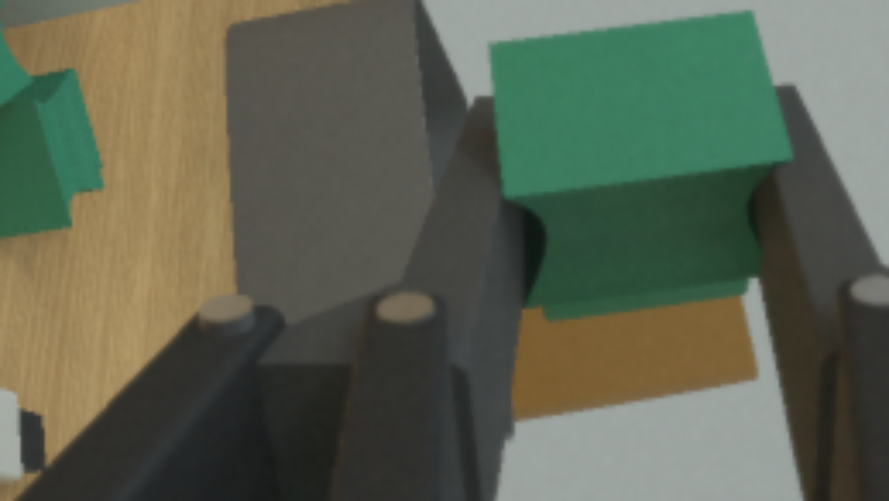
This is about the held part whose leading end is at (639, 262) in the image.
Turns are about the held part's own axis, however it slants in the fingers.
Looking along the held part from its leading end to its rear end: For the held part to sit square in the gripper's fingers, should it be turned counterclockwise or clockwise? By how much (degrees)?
counterclockwise, 7°

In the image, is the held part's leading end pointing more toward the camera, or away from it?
away

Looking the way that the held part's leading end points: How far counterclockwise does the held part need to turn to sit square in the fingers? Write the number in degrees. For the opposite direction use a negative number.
-7

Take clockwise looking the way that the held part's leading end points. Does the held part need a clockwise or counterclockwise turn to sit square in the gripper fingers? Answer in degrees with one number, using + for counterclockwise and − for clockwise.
-7

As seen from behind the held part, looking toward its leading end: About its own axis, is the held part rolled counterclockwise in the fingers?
yes
